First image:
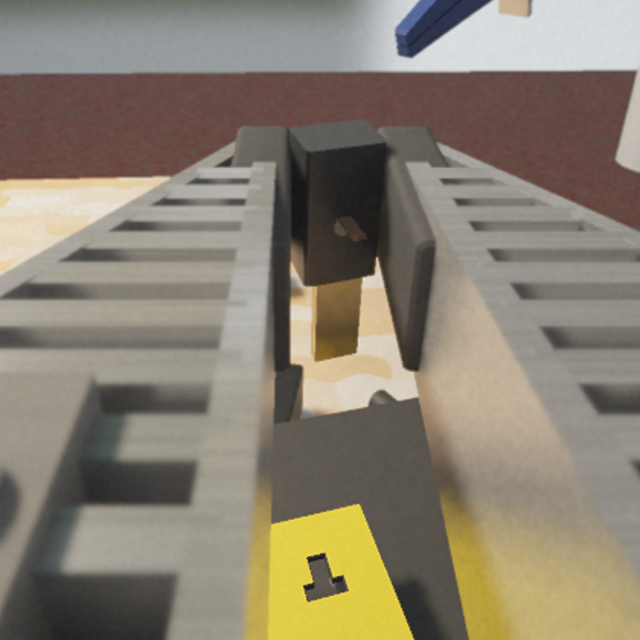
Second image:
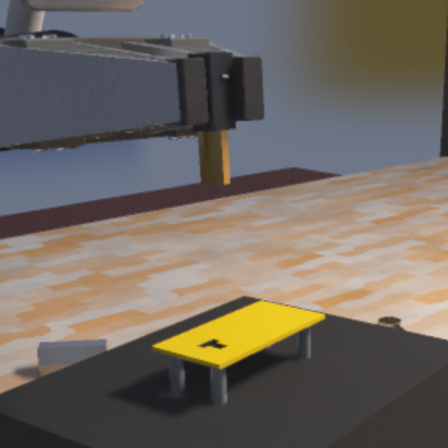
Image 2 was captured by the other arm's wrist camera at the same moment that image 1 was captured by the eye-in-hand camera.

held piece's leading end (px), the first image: (328, 343)
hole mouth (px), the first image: (321, 575)
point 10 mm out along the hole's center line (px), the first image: (323, 542)
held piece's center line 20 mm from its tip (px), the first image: (332, 245)
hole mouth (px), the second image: (214, 344)
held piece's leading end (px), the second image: (217, 183)
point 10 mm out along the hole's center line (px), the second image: (213, 316)
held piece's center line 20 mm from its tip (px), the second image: (213, 117)
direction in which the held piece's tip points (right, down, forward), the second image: [0.03, 0.95, 0.32]
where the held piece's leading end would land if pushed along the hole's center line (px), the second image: (223, 348)
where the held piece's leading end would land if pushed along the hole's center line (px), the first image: (318, 553)

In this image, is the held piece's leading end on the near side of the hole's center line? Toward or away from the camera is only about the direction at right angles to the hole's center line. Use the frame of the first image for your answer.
no

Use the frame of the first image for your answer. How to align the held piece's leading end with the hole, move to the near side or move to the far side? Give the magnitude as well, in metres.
0.0044 m to the near side

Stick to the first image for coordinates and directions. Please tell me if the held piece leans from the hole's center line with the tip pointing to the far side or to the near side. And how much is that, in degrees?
3.6° to the far side

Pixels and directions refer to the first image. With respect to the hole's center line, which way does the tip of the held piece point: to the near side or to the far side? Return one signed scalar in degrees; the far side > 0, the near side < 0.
3.6

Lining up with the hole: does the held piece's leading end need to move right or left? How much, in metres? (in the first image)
0.0010 m right

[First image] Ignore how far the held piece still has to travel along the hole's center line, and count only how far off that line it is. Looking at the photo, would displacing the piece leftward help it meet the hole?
No

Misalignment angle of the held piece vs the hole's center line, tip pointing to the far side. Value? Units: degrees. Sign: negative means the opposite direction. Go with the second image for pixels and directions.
-3.3

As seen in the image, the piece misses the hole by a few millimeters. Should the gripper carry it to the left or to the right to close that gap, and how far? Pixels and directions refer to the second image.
To the left, 3.0 mm

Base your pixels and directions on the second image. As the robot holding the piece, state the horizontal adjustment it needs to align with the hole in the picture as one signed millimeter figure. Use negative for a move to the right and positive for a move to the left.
+3.0 mm
